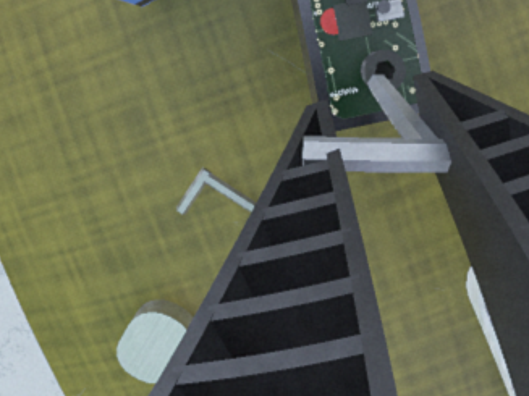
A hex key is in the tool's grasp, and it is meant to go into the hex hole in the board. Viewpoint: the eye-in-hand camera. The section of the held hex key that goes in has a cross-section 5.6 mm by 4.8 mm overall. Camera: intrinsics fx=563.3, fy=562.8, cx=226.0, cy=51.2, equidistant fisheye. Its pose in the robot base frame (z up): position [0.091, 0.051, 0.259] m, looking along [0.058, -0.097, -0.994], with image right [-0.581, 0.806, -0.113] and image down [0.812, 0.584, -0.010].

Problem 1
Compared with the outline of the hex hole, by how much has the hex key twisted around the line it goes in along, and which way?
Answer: Clockwise, 13°.
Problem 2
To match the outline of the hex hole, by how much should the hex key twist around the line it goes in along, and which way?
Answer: Anticlockwise, 13°.
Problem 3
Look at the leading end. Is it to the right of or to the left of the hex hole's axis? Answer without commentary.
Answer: Left
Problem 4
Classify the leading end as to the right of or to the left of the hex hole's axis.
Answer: Left
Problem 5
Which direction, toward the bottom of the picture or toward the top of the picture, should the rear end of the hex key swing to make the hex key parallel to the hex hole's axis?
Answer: Up
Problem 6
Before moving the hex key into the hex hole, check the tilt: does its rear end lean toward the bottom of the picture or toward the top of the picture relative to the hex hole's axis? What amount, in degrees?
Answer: 9 deg down
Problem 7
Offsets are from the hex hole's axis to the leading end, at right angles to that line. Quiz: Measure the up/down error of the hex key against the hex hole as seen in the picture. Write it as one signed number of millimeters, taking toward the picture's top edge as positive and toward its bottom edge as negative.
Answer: -3.0 mm
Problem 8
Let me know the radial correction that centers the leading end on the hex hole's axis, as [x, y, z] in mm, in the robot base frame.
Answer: [-4.7, 1.4, 0.0]
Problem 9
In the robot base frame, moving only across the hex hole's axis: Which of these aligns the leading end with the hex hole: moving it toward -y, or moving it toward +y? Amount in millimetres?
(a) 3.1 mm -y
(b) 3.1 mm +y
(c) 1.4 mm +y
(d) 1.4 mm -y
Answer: c
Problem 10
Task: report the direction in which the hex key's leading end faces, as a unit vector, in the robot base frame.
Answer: [-0.12, -0.09, -0.99]
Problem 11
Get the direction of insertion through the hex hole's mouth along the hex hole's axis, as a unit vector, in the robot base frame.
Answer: [0.00, 0.00, -1.00]
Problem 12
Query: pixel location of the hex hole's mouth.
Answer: (385, 71)
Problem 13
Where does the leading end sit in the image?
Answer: (377, 83)
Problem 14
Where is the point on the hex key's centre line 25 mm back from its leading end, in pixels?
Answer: (393, 105)
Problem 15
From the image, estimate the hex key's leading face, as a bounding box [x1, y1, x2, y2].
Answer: [367, 74, 387, 92]
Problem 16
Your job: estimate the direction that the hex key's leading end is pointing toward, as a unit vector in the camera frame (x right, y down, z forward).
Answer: [0.11, -0.14, 0.98]
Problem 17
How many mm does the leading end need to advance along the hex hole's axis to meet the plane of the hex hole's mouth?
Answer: Can't tell exactly from nearly end-on: about 0 to 14 mm. A side view would settle it.
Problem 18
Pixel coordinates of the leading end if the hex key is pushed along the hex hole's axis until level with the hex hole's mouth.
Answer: (371, 81)
